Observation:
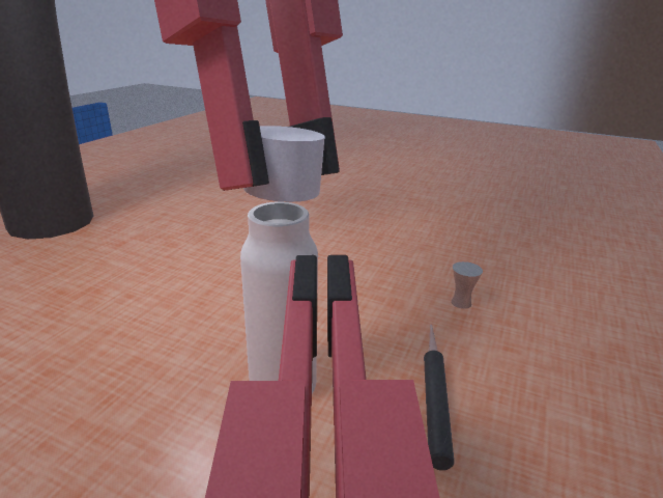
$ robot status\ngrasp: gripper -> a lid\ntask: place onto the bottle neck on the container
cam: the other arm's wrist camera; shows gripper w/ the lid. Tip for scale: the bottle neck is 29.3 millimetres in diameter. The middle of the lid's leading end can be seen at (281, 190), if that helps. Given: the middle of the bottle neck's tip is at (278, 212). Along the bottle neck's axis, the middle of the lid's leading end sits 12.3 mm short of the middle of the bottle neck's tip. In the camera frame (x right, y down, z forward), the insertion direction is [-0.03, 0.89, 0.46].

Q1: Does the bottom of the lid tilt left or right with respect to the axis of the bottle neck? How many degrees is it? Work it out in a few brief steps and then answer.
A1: Bottom at (281, 190)
20 mm back along its center line: (284, 147)
If it were straight, that would be at (280, 147)
The difference has a component of 3.4 px right
At about 2.25 px/mm, that's 3.4 / 2.25 = 1.5 mm
Its upper end leans asin(1.5 / 20) = 4° that way, so its bottom points left
Final answer: left, 4°
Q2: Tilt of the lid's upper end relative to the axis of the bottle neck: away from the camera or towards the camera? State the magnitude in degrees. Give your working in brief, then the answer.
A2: Bottom at (281, 190)
20 mm back along its center line: (284, 147)
If it were straight, that would be at (280, 147)
The difference has a component of 0.8 px away from the camera
At about 0.61 px/mm, that's 0.8 / 0.61 = 1.3 mm
Its upper end leans asin(1.3 / 20) = 4° that way, so its bottom points towards the camera
Final answer: away, 4°
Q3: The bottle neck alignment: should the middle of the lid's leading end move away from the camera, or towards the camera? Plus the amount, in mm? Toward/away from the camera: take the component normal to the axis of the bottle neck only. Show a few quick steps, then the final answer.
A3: Bottom at (281, 190), bottle neck at (278, 212)
Gap along the axis ≈ 12.3 mm
Pushed straight on, it lands at (282, 214)
Its miss has a component of 2.1 px towards the camera
Scale that way ≈ 0.82 px/mm
Offset = 2.1 / 0.82 = 2.6 mm
Final answer: away, 2.6 mm
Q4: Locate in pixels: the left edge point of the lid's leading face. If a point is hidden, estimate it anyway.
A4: (243, 188)
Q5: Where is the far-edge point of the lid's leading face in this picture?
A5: (281, 180)
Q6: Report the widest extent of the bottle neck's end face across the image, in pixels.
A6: 59 px
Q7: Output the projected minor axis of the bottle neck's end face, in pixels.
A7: 23 px
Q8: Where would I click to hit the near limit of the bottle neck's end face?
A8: (278, 224)
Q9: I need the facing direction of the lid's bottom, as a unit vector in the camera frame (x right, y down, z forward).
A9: [-0.10, 0.92, 0.39]
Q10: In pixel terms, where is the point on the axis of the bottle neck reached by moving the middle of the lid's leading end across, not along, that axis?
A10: (277, 188)
